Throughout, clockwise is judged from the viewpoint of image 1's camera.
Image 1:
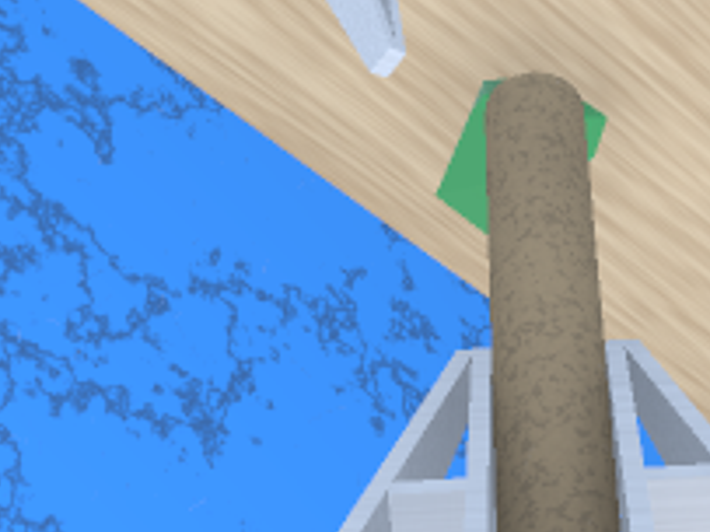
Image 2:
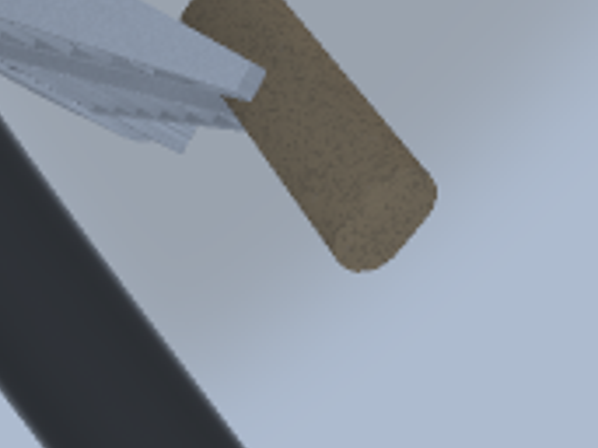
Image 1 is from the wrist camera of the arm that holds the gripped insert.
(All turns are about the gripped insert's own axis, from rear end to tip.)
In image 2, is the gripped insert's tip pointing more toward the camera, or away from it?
toward
